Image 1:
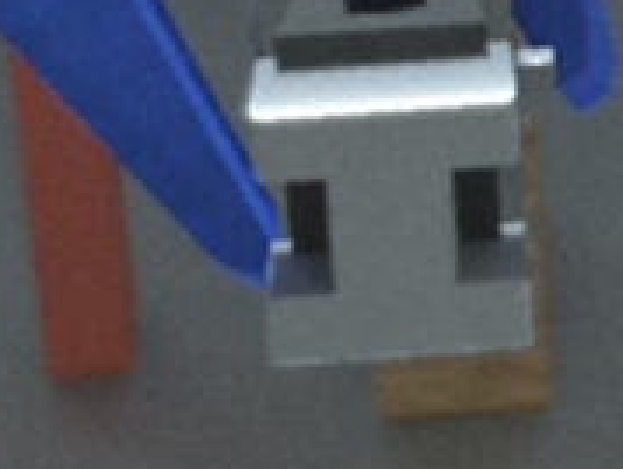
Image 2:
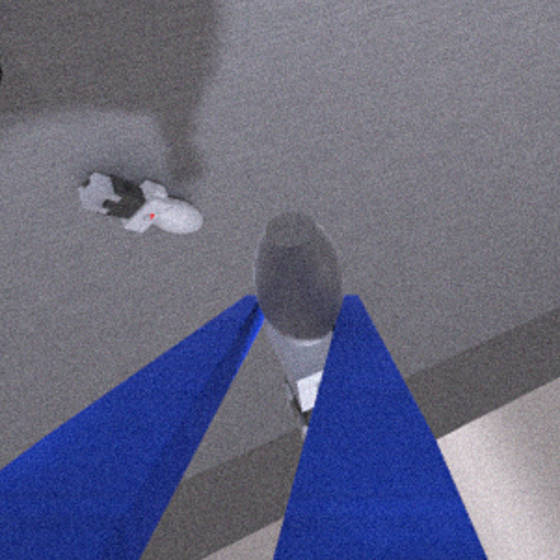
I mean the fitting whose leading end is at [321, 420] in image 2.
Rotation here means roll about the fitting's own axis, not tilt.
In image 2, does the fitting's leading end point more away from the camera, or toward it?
Away

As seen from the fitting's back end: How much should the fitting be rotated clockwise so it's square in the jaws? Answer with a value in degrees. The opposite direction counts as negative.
28

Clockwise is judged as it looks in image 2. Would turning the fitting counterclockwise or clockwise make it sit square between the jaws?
Clockwise

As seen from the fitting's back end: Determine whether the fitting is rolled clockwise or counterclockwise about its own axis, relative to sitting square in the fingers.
Counterclockwise
